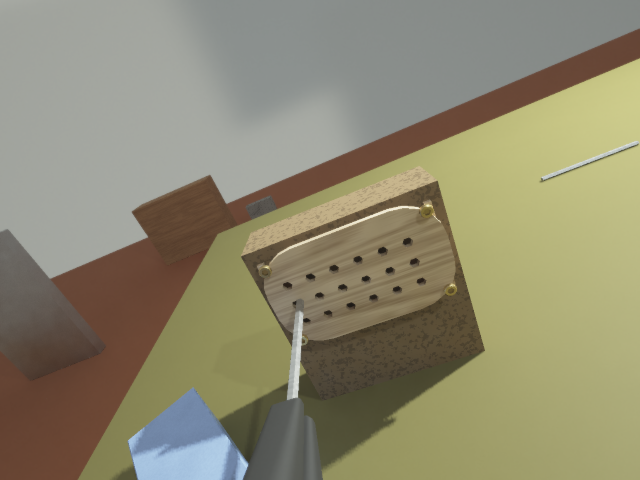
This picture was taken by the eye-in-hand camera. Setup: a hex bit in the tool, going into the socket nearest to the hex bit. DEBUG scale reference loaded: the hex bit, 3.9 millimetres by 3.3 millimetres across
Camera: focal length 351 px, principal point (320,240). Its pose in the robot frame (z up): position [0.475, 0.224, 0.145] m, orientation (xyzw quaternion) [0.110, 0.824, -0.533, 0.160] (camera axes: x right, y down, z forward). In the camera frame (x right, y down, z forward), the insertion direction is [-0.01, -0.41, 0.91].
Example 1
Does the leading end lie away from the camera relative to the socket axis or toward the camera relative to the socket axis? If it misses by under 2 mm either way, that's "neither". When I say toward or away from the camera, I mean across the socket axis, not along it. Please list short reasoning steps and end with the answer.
Leading end at (300,301), socket at (297,304)
Gap along the axis ≈ 1.3 mm
Pushed straight in, it lands at (300,300)
Its miss has a component of 4.8 px toward the camera
Scale that way ≈ 1.88 px/mm
Offset = 4.8 / 1.88 = 2.6 mm
Answer: toward

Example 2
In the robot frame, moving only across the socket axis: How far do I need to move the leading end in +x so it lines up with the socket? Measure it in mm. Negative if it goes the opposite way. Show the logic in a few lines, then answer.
Move right ≈ -1.3 mm, along [-0.89, 0.00, -0.46]
Move away from the camera ≈ 2.6 mm, along [0.46, 0.00, -0.89]
x: -1.3 × -0.89 + 2.6 × 0.46 = 2.4 mm
Answer: +2.4

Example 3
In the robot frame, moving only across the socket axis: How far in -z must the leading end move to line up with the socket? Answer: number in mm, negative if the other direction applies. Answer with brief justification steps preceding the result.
Move right ≈ -1.3 mm, along [-0.89, 0.00, -0.46]
Move away from the camera ≈ 2.6 mm, along [0.46, 0.00, -0.89]
z: -1.3 × -0.46 + 2.6 × -0.89 = -1.7 mm
Answer: +1.7

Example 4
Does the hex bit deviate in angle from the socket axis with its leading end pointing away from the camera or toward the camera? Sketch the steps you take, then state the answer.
Leading end at (300,301)
30 mm back along its center line: (296,351)
If it were straight, that would be at (296,348)
The difference has a component of 3.1 px away from the camera
At about 2.15 px/mm, that's 3.1 / 2.15 = 1.4 mm
Its tail end leans asin(1.4 / 30) = 3° that way, so its leading end points toward the camera
Answer: toward

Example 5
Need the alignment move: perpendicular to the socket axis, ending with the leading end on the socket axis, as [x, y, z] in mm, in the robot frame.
[2.4, 0.0, -1.7]

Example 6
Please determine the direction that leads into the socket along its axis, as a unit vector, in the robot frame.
[0.00, -1.00, 0.00]

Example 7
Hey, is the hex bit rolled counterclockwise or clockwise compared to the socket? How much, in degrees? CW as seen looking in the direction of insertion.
Unclear from this view: somewhere between 11 degrees clockwise and 22 degrees counterclockwise. A closer look or another angle would help.

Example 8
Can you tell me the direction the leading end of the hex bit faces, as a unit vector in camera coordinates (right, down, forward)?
[0.00, -0.45, 0.89]
